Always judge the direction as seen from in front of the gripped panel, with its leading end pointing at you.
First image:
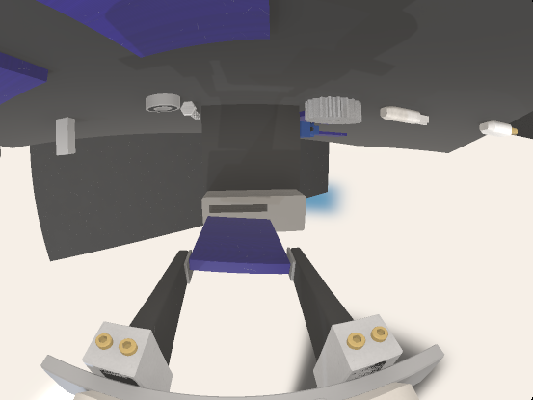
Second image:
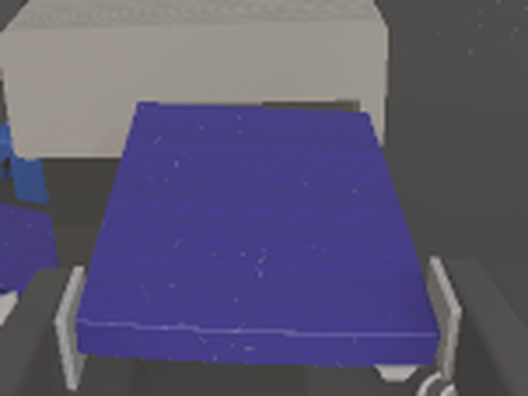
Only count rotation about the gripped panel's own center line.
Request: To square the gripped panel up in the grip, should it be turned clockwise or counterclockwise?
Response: clockwise
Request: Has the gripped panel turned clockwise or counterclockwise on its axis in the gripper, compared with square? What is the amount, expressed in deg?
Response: 4.5° counterclockwise
